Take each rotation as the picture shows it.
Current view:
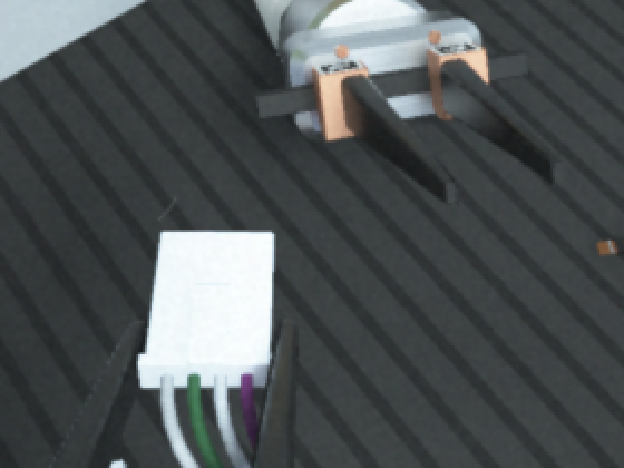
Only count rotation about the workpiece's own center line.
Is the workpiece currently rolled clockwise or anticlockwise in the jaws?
clockwise

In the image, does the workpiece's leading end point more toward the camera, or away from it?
away

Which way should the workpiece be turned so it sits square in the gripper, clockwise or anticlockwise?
anticlockwise
